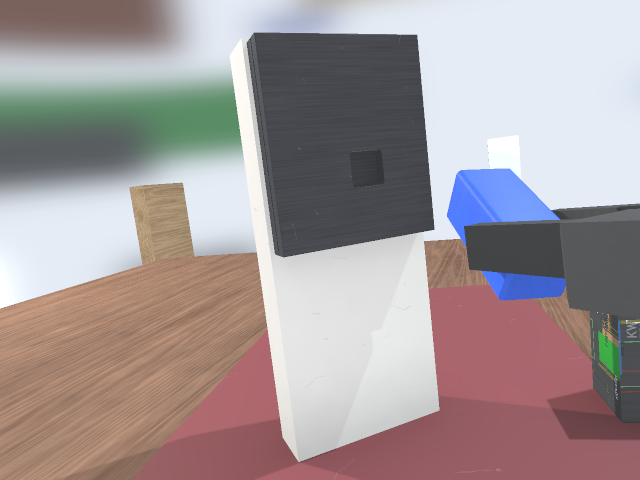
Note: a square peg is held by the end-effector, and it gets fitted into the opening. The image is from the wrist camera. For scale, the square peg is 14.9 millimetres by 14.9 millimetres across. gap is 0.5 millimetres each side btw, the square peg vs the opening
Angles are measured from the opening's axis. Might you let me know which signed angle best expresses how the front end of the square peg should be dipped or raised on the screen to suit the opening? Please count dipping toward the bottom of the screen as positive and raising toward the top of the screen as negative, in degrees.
+31°
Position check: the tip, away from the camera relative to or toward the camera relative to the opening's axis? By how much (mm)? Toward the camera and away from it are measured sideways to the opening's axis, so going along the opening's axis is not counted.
Toward, 11.8 mm
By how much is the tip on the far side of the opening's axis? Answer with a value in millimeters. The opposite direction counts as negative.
-11.8
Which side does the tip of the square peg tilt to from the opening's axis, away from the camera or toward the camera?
Away
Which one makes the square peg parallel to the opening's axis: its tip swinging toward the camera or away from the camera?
Toward
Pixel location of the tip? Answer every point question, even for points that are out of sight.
(477, 192)
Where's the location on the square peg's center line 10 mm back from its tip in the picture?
(493, 213)
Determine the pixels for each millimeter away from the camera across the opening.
2.0
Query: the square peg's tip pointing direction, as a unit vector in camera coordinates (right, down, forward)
[-0.12, -0.59, 0.80]
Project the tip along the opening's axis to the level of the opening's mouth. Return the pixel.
(345, 197)
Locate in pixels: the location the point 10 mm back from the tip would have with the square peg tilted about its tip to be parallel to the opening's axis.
(505, 191)
